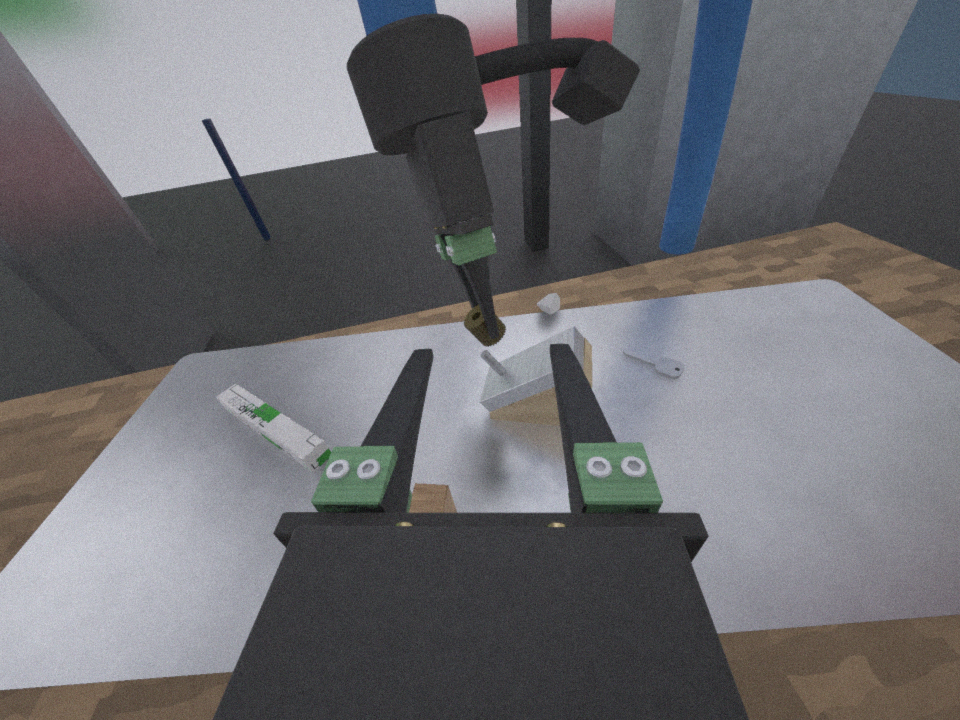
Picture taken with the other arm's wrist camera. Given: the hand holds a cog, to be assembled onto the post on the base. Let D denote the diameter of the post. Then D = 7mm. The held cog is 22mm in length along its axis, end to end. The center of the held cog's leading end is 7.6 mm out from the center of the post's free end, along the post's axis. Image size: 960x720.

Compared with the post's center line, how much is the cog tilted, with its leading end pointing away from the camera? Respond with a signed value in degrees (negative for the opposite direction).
14

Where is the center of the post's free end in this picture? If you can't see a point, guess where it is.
(483, 353)

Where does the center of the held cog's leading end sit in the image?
(493, 334)

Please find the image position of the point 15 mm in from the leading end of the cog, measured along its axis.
(482, 322)

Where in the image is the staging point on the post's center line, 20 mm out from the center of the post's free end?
(466, 335)

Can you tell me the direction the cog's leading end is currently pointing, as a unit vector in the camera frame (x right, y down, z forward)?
[0.56, 0.53, 0.63]

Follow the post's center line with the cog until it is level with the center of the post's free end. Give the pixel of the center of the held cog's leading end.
(499, 341)

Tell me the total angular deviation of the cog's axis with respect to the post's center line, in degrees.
14°
